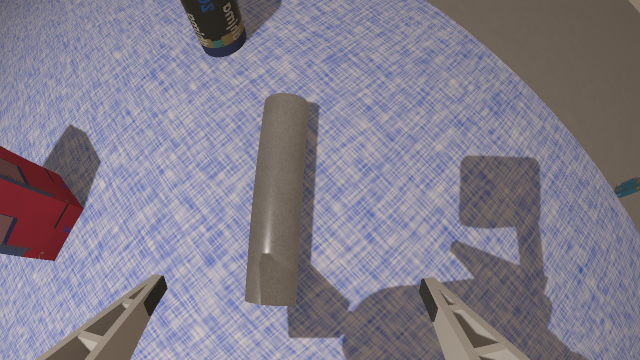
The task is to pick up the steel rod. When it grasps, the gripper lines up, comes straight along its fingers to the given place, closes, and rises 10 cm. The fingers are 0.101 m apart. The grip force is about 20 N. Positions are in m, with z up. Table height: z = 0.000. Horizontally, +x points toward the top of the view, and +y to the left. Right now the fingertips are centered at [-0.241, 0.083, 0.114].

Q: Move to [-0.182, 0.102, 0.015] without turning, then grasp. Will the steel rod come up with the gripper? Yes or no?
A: Yes
